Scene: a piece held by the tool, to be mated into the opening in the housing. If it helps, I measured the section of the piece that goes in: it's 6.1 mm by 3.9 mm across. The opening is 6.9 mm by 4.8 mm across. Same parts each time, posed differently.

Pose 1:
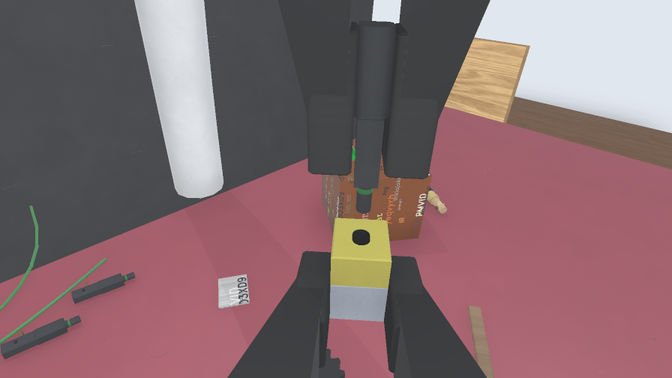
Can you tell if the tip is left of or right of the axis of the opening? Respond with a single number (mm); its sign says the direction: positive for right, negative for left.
0

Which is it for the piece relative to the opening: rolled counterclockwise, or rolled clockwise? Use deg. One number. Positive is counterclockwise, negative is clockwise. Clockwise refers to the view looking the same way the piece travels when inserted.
0
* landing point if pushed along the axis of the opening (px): (361, 237)
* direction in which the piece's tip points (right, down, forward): [-0.02, 0.86, 0.52]
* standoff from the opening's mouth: 10 mm

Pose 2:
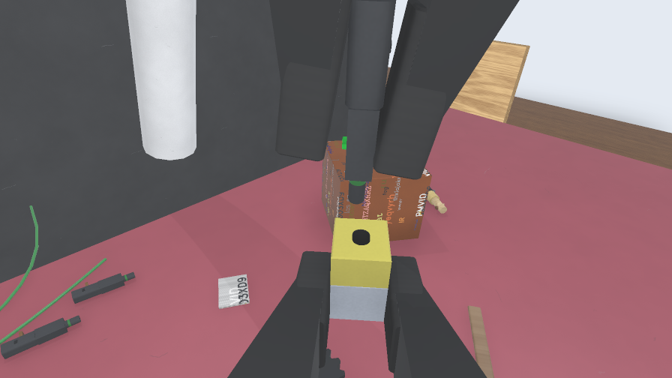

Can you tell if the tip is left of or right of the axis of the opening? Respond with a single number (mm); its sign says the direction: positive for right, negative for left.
-2

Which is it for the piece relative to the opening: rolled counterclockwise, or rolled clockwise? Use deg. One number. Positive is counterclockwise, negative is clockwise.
-1
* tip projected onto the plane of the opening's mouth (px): (353, 247)
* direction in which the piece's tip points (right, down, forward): [-0.02, 0.76, 0.65]
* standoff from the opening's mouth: 16 mm

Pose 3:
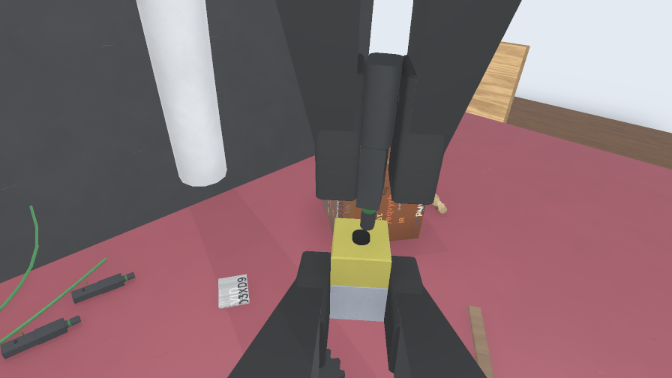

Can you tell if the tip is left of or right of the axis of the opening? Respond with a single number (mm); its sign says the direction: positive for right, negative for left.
2

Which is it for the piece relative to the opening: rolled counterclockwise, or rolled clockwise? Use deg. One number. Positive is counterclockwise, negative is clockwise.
-10
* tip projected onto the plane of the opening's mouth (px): (366, 234)
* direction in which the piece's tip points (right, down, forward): [-0.03, 0.82, 0.57]
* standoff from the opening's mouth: 4 mm

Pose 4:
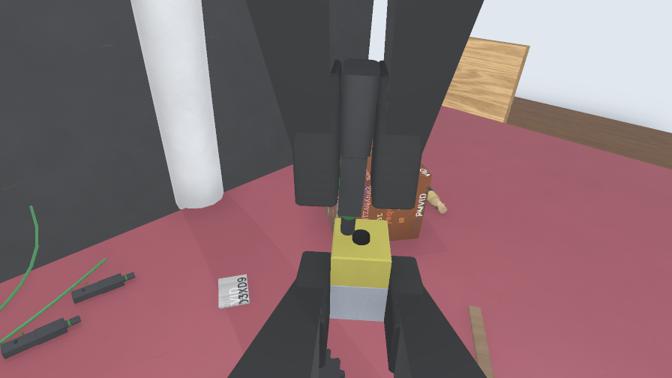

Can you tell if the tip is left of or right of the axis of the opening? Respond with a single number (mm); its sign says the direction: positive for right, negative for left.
-4

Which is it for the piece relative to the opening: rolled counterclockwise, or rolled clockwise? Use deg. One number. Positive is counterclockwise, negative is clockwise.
0
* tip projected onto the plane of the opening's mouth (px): (347, 236)
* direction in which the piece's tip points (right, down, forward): [-0.04, 0.79, 0.61]
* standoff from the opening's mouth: 3 mm

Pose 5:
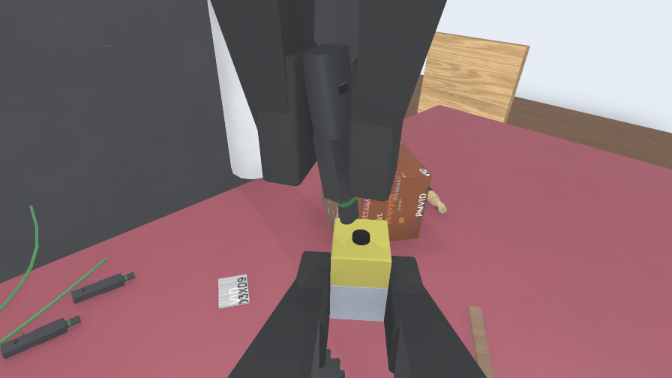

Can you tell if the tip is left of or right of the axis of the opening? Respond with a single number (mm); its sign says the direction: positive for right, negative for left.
-3

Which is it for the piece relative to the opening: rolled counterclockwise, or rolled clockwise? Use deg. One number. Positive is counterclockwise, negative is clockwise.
-37
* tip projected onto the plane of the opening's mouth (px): (349, 234)
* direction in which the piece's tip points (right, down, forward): [0.14, 0.83, 0.53]
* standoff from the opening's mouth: 6 mm

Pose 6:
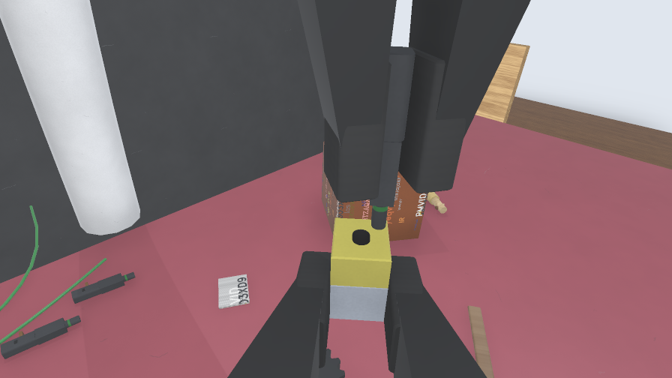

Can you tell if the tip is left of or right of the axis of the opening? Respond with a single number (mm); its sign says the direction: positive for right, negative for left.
4

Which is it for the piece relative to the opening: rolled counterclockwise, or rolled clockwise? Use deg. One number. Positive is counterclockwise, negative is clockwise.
-2
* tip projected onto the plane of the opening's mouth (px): (376, 238)
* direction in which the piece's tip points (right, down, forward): [-0.02, 0.86, 0.52]
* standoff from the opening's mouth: 5 mm

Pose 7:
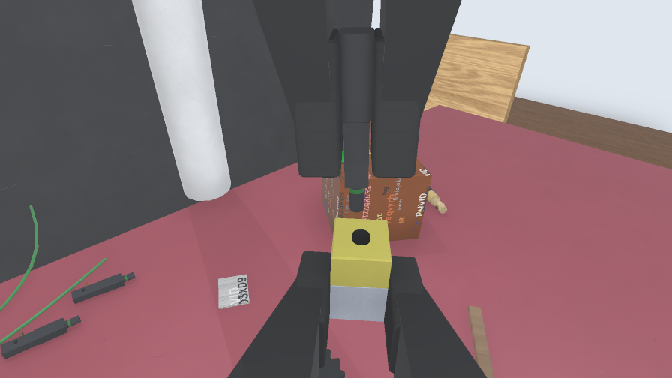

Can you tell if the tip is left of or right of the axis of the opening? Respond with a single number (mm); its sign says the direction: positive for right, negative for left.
-2

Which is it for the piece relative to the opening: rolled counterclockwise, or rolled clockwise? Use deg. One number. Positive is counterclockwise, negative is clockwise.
0
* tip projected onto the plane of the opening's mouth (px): (355, 231)
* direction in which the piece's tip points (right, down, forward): [0.03, 0.85, 0.53]
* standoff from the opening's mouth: 9 mm

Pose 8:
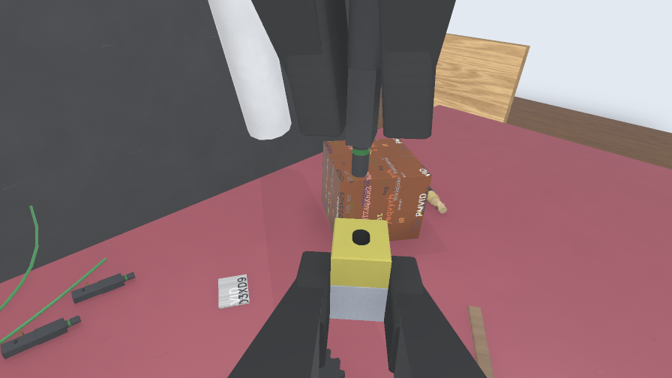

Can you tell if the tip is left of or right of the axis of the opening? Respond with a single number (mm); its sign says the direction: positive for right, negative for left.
-2

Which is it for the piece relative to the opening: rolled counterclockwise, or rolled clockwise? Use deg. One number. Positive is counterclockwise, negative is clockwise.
-11
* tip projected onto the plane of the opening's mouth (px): (355, 234)
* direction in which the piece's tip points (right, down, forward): [-0.02, 0.86, 0.50]
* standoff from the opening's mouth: 20 mm
